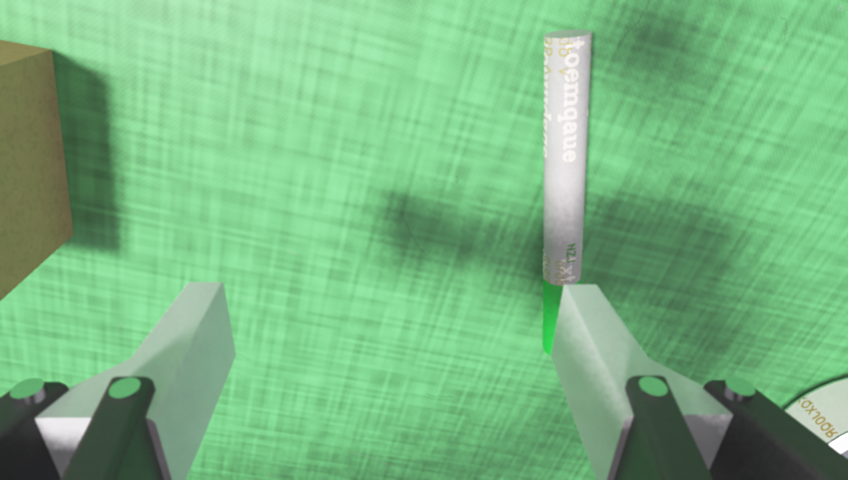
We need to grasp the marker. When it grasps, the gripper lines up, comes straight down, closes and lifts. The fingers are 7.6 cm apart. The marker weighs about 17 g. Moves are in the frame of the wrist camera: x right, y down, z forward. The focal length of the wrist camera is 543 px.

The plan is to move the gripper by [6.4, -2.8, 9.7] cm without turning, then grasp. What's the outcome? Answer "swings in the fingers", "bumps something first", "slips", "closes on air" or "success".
success

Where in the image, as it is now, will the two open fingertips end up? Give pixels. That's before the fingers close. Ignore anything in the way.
[472, 216] and [654, 218]

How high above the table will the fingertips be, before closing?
0.7 cm

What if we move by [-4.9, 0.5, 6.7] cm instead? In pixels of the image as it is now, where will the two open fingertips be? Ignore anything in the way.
[157, 308] and [374, 309]

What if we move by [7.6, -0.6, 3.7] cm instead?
[530, 282] and [777, 284]
